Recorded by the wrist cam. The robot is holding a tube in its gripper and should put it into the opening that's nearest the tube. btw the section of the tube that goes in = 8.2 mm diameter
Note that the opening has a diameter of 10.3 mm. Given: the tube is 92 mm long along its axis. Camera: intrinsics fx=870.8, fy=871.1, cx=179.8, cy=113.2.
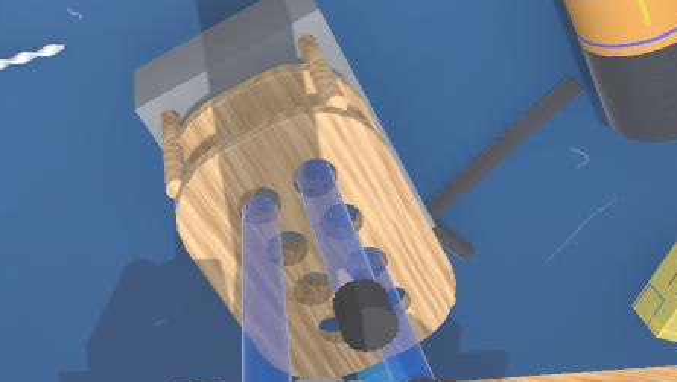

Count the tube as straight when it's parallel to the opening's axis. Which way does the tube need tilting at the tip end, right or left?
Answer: Left
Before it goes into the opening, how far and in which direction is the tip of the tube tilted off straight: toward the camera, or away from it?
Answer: 2° away from the camera
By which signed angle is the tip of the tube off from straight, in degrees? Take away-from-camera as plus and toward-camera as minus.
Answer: +2°
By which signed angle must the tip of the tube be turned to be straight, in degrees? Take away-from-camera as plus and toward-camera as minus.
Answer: -2°
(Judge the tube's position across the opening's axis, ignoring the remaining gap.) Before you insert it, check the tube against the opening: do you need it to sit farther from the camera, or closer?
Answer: Farther
